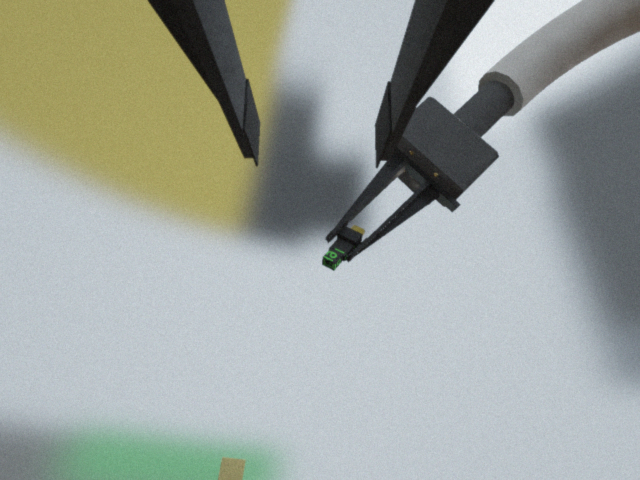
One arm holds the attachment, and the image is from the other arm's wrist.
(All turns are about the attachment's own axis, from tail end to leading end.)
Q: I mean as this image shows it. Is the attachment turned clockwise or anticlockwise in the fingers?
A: Anticlockwise
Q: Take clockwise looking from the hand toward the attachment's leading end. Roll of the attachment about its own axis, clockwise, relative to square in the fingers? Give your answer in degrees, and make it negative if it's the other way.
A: +20
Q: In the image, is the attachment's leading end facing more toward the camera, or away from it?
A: Toward
